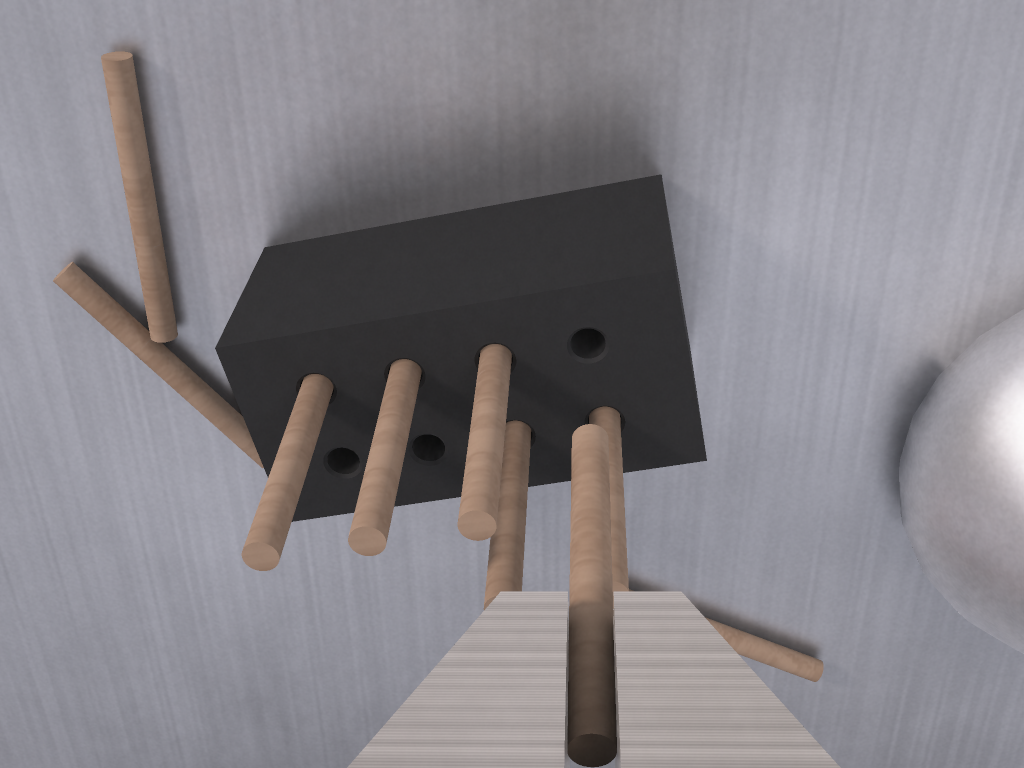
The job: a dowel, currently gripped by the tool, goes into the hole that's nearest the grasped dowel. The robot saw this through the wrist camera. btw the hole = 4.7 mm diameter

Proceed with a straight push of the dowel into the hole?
Yes. It's lined up and straight, so guide it straight in.

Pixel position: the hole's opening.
(588, 345)

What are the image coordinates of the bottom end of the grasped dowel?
(590, 439)

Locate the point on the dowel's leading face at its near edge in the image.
(590, 424)

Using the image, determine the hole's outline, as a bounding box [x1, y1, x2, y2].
[570, 330, 605, 360]

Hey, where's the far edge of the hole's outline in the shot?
(588, 360)

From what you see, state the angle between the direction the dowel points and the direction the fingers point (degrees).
2.4°

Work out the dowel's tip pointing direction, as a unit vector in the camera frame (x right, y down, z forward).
[0.05, -0.55, 0.84]

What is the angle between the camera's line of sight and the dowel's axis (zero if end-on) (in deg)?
35.7°

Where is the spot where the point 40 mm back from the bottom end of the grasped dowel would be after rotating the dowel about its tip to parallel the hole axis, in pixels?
(593, 697)

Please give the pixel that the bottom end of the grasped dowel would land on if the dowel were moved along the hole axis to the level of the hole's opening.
(589, 345)

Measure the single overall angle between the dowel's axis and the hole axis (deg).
0.4°
